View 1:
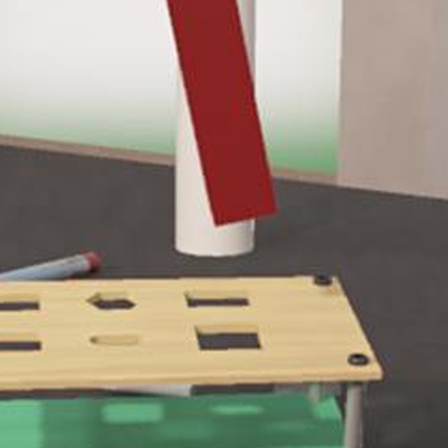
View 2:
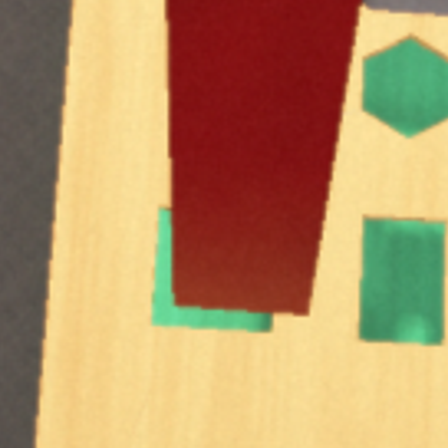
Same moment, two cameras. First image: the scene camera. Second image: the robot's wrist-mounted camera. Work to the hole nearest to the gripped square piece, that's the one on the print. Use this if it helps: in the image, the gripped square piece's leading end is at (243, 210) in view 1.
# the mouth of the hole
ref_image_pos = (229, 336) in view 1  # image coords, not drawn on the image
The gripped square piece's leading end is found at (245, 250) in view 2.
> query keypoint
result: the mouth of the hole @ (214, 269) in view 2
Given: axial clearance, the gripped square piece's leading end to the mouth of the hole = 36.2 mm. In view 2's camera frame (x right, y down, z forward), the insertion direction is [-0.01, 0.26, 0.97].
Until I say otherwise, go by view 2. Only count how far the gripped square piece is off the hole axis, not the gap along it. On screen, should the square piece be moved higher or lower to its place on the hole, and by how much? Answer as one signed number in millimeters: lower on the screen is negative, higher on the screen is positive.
+4 mm
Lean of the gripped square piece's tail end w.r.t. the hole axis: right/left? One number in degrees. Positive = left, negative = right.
-1
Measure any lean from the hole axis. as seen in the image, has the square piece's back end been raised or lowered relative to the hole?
it's been raised.
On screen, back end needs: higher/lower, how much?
Lower, 12°
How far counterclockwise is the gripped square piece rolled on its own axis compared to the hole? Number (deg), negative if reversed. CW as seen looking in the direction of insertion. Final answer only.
-1
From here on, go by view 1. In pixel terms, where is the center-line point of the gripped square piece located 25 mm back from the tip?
(225, 125)
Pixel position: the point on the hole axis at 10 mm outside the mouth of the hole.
(229, 304)
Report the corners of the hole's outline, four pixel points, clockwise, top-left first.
(193, 324), (257, 323), (266, 349), (199, 351)
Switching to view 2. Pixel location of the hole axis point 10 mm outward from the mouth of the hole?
(214, 257)
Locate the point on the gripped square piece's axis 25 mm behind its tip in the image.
(250, 168)
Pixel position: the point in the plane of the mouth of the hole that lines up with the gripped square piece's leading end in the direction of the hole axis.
(242, 293)
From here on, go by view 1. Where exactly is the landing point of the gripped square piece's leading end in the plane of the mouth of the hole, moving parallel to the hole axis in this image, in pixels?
(239, 330)
